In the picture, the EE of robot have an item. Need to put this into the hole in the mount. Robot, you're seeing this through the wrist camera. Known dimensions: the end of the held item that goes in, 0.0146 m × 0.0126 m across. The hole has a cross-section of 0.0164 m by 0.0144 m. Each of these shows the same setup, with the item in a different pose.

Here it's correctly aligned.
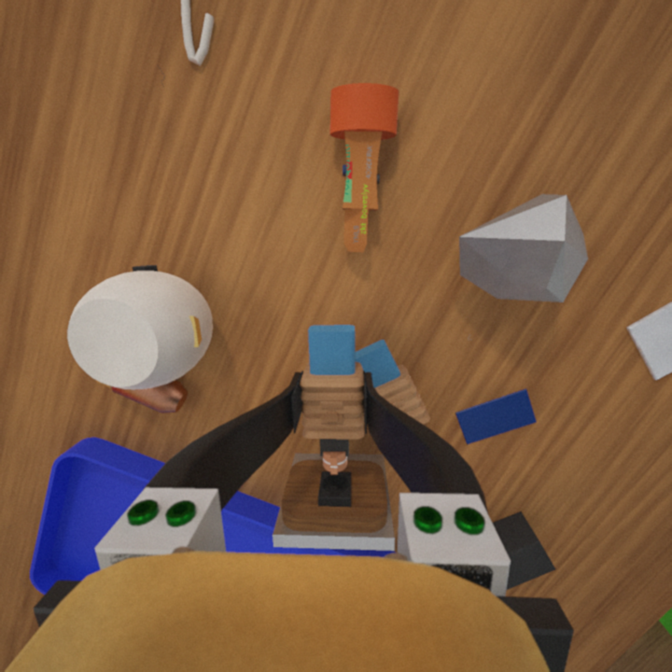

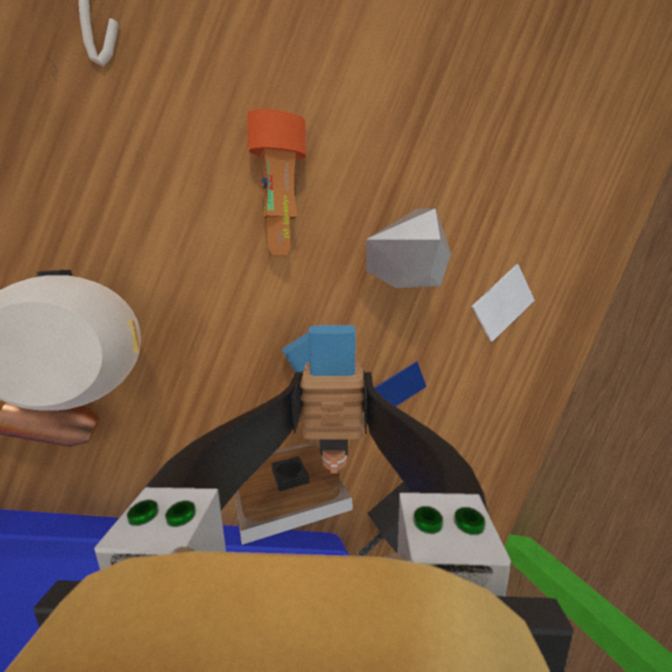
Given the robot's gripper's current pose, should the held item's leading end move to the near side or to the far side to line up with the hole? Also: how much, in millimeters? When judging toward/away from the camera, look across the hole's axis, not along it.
far side, 13.6 mm
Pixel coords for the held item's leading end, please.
(334, 462)

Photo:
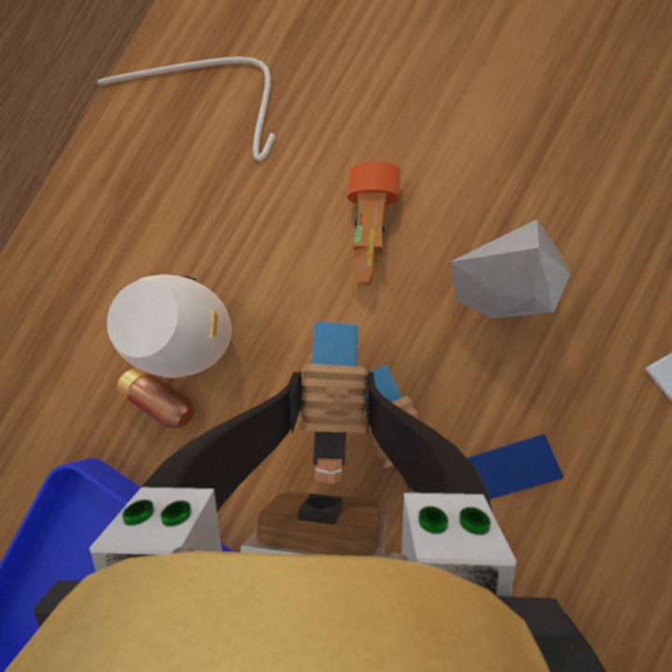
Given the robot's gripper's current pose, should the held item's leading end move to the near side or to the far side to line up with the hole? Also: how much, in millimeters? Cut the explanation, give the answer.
far side, 2.7 mm
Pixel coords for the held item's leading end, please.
(327, 479)

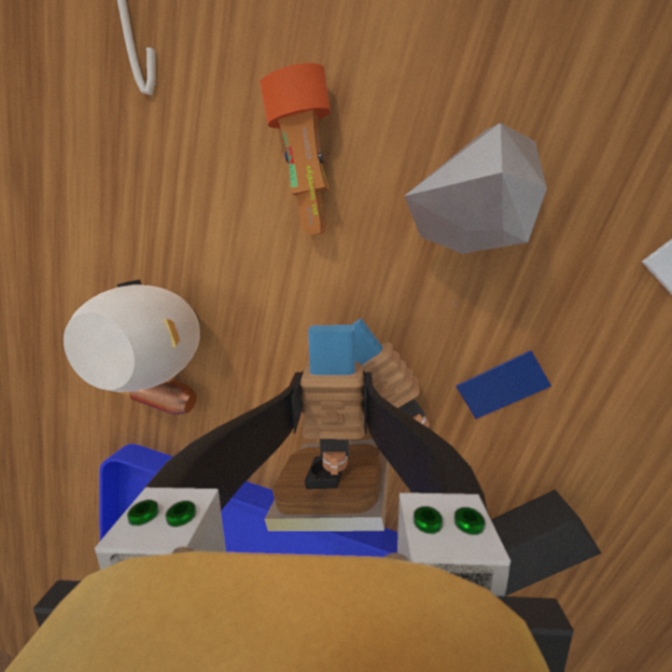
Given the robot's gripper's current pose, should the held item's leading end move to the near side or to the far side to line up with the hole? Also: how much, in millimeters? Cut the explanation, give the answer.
far side, 2.7 mm
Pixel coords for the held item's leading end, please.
(335, 464)

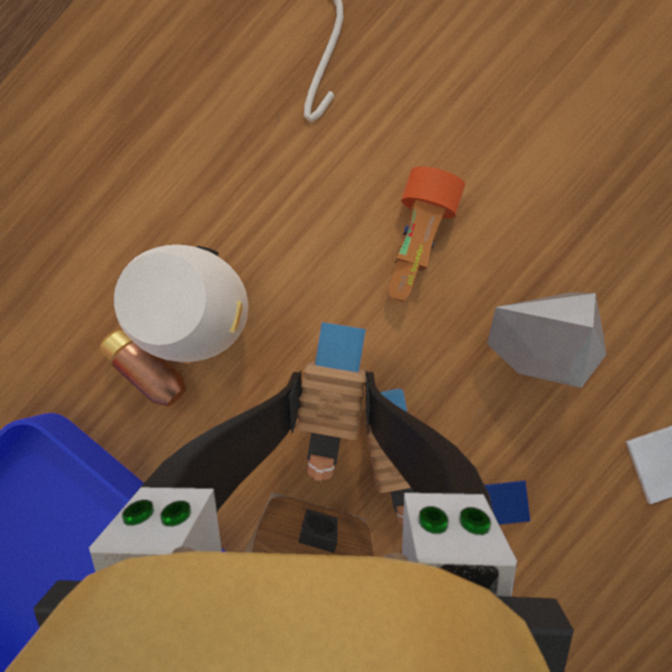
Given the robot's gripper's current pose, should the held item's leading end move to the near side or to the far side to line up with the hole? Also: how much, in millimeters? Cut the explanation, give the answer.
near side, 4.7 mm
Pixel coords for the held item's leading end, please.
(319, 474)
